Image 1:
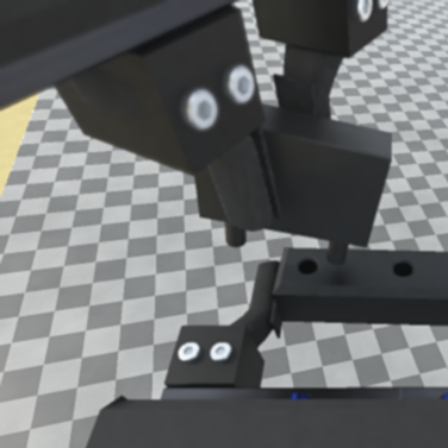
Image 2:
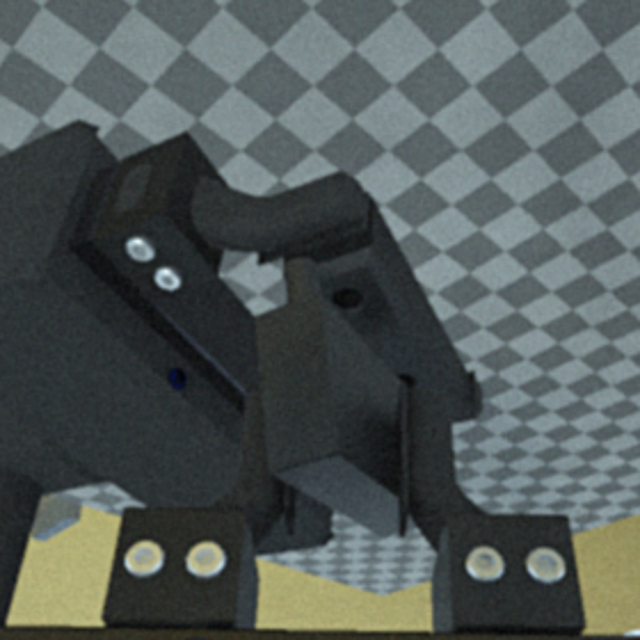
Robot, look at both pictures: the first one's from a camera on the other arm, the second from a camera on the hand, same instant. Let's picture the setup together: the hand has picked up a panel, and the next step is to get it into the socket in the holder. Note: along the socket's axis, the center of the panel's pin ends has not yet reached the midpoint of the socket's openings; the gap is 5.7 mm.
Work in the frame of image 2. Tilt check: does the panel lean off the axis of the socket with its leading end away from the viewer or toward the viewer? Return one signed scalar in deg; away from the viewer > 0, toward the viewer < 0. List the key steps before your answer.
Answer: If it were straight, the panel would be seen about 46° from end-on
It's seen about 56° from end-on
Its back end leans 56 - 46 = 10° away from the viewer, so its leading end points toward the viewer
So: -10

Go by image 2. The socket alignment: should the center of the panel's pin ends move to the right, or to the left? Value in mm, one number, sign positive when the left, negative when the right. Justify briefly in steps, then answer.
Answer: Leading end at (335, 304), socket at (376, 345)
Gap along the axis ≈ 5.7 mm
Pushed straight in, it lands at (336, 282)
Its miss has a component of 40.5 px to the left
Scale that way ≈ 5.11 px/mm
Offset = 40.5 / 5.11 = 7.9 mm
So: -7.9

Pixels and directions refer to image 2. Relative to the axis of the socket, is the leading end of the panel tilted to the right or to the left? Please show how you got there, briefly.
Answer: Leading end at (335, 304)
30 mm back along its center line: (357, 454)
If it were straight, that would be at (331, 440)
The difference has a component of 25.4 px to the right
At about 6.1 px/mm, that's 25.4 / 6.1 = 4.2 mm
Its back end leans asin(4.2 / 30) = 8° that way, so its leading end points to the left
So: Left

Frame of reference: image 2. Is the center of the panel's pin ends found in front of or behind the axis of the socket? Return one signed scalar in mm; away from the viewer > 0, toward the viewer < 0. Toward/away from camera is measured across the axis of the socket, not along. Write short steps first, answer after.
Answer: Image 2: leading end at (335, 304), socket at (376, 345)
Image 1: leading end at (286, 251), socket at (355, 266)
Let g be the gap along the axis, d the offset away from image 2's camera, and s the offset to the right in image 2
s ≈ -7.9 mm
In image 2 it looks -7.4 mm out along the axis: 0.75 g + 0.66 d + 0.02 s = -7.4
In image 1 it looks 5.5 mm out along the axis: 0.66 g - 0.39 d + 0.64 s = 5.5
Solving: g = 5.7 mm, d = -17.4 mm
So: -17.4

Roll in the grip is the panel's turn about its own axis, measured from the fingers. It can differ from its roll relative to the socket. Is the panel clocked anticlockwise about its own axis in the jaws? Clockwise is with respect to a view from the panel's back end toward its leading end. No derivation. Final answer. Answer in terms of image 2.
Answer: Yes

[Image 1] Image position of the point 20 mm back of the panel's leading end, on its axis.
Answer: (291, 193)

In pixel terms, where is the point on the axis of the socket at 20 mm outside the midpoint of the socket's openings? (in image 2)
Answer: (377, 424)

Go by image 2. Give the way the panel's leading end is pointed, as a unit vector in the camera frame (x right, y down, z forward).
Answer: [-0.13, -0.90, 0.41]

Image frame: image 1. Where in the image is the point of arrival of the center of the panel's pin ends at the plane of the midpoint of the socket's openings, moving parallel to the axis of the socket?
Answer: (290, 264)

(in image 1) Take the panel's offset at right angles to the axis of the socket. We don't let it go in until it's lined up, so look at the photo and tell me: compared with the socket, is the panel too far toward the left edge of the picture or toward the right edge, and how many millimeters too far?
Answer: Toward the left edge, 18.6 mm

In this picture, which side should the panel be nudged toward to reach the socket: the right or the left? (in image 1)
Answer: It should be nudged toward the right.

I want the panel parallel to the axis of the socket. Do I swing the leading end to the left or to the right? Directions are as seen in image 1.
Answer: Right

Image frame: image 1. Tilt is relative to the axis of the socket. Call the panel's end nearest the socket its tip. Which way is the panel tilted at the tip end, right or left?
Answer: Left
